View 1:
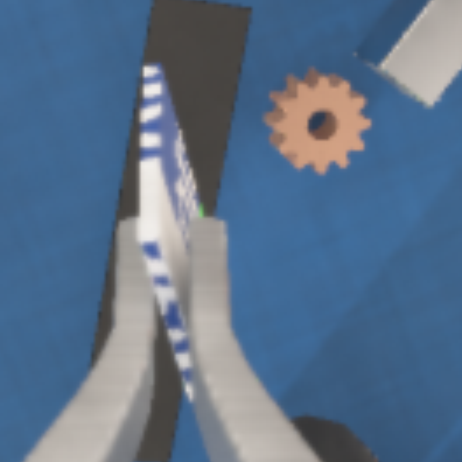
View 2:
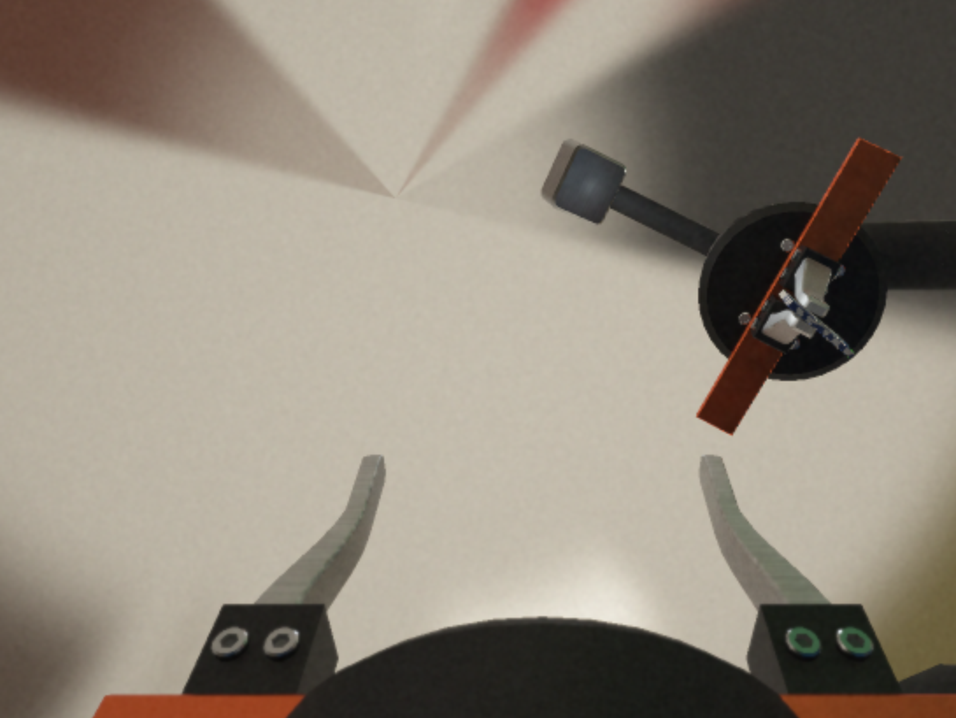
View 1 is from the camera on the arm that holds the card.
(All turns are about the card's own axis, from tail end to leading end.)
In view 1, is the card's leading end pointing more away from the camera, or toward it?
away
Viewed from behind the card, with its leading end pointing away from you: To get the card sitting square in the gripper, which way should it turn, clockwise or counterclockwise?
clockwise
